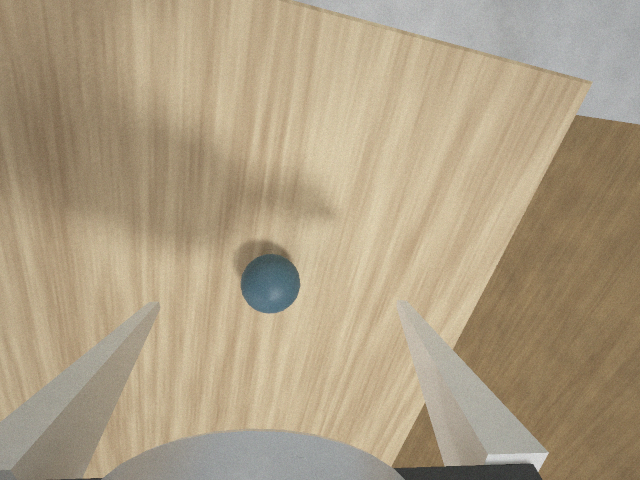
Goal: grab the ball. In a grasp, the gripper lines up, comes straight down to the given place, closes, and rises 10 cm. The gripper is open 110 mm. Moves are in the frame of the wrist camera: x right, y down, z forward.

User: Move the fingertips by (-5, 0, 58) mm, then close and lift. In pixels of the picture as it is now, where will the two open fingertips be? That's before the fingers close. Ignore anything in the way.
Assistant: (196, 285) and (368, 285)

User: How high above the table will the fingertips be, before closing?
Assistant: 22 mm

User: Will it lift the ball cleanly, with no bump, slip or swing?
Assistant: Yes.

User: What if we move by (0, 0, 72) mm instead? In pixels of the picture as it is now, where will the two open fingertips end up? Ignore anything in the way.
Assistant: (211, 283) and (372, 283)

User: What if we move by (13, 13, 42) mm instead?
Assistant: (217, 312) and (402, 311)

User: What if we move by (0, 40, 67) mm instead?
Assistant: (208, 345) and (373, 343)

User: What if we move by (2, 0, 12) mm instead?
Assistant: (176, 299) and (396, 298)

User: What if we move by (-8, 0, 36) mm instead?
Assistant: (175, 292) and (368, 291)

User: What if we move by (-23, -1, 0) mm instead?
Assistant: (108, 301) and (347, 300)

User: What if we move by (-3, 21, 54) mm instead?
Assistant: (196, 321) and (371, 319)
